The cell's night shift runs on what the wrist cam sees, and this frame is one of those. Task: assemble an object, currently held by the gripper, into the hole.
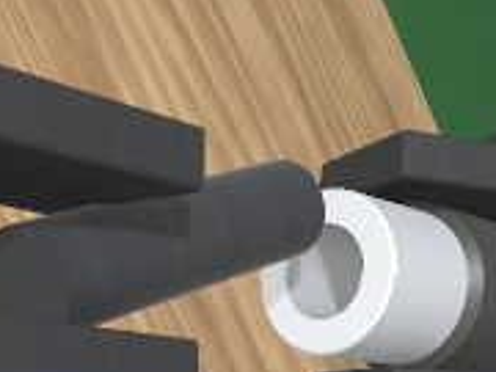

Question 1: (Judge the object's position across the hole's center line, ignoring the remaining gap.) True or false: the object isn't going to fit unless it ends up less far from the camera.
True
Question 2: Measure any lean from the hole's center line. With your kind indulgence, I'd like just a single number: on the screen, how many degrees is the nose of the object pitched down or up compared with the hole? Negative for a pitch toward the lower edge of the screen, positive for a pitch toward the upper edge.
+17.1°
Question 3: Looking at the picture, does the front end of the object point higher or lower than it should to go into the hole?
higher
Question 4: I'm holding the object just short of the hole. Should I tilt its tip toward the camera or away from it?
Toward the camera.
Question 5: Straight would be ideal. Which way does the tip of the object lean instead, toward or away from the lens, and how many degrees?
Away from the lens, 8.5°
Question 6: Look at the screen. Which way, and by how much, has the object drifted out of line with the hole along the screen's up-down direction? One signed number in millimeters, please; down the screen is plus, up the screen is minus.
-7 mm
